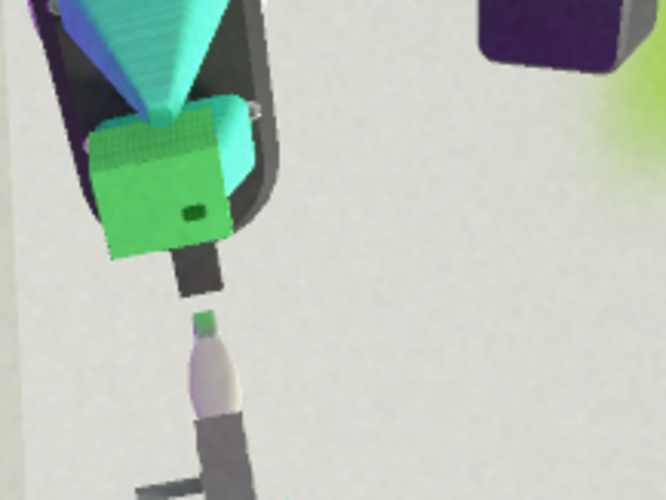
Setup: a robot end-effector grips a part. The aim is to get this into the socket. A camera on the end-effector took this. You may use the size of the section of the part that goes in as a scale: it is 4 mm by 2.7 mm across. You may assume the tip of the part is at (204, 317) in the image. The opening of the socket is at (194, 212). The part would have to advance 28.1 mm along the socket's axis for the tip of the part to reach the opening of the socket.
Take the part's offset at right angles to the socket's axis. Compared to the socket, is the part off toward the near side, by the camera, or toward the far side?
Toward the far side, 3.2 mm.

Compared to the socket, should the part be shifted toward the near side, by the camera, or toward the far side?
Toward the near side, 3.2 mm.

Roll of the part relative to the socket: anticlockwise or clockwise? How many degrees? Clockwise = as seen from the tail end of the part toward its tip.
Hard to tell from this view: probably between 16° clockwise and 21° anticlockwise. I'd look again from closer, or from another side.

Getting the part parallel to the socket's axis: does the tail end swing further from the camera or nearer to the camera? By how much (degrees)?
0°

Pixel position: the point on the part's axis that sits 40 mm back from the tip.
(229, 488)

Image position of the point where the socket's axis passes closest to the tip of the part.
(207, 301)

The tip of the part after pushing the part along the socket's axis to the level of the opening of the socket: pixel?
(191, 228)

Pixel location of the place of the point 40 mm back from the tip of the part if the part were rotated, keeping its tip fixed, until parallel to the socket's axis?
(229, 488)

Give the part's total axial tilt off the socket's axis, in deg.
0°
